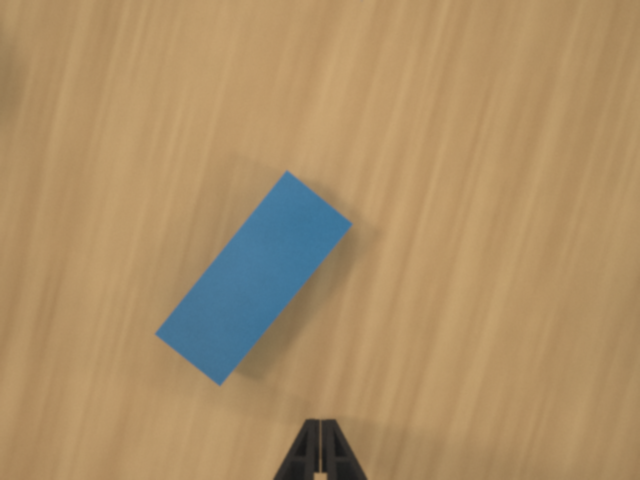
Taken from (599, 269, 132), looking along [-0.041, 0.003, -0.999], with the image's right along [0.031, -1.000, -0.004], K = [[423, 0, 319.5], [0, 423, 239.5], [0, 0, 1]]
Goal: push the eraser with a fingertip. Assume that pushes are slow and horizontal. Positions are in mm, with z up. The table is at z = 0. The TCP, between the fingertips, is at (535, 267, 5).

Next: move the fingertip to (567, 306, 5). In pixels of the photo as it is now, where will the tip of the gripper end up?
(197, 323)

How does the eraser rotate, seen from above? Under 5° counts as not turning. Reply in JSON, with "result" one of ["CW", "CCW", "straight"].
{"result": "CW"}

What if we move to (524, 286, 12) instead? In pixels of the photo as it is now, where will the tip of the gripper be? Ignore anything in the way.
(254, 477)

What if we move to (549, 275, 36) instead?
(287, 433)

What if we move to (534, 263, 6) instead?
(334, 437)
